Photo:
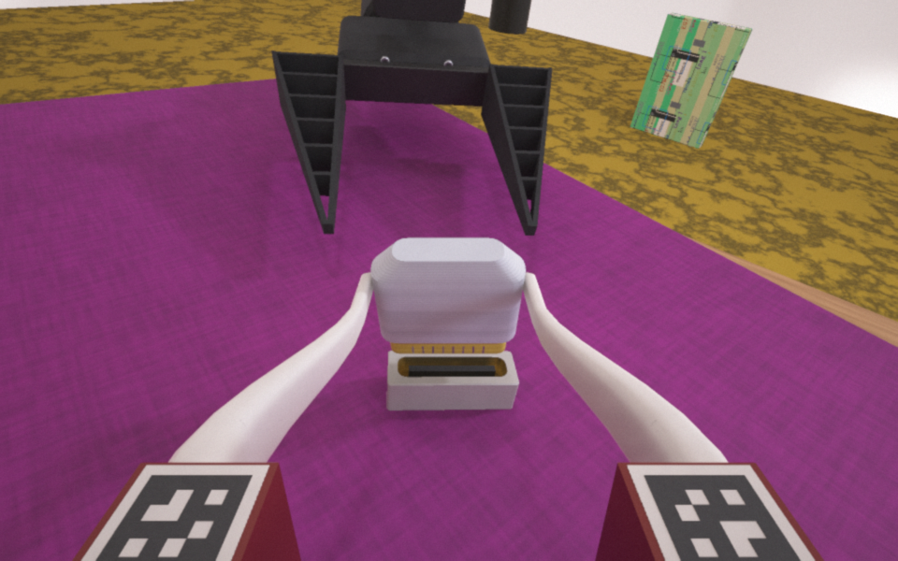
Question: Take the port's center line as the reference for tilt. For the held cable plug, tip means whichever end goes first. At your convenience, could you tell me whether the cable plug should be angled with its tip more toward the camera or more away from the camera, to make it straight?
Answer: Toward
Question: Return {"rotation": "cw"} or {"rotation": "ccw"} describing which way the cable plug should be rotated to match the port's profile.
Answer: {"rotation": "ccw"}
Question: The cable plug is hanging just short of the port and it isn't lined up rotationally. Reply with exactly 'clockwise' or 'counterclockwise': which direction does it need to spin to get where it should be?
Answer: counterclockwise
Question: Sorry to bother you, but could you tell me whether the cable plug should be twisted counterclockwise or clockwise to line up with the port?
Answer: Counterclockwise
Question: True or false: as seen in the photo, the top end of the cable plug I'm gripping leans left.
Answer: True
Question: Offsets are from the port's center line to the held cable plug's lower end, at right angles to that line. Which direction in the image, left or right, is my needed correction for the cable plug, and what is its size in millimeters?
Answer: Right, 2.4 mm
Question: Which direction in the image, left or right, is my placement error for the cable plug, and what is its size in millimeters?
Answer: Left, 2.4 mm
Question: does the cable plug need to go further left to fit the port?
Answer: no
